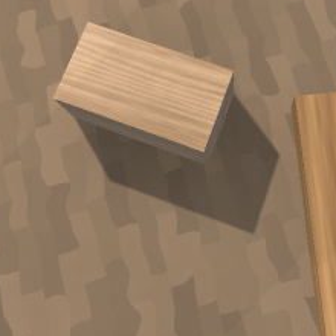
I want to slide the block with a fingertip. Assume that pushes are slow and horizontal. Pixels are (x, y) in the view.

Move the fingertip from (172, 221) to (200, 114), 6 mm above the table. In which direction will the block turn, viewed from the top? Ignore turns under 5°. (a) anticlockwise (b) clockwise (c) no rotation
a

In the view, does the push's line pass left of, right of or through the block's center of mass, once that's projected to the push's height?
Right of it

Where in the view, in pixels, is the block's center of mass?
(149, 95)
